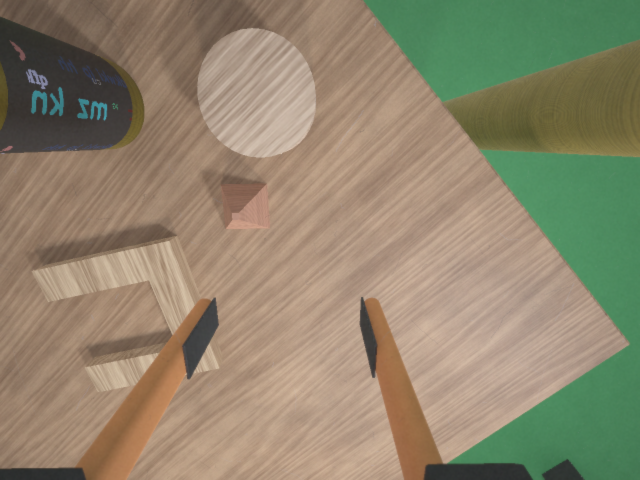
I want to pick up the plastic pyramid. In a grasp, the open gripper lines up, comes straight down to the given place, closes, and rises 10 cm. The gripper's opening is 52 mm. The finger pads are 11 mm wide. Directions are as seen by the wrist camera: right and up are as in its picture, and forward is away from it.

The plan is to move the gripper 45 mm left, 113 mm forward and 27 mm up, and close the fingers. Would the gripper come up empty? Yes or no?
Yes
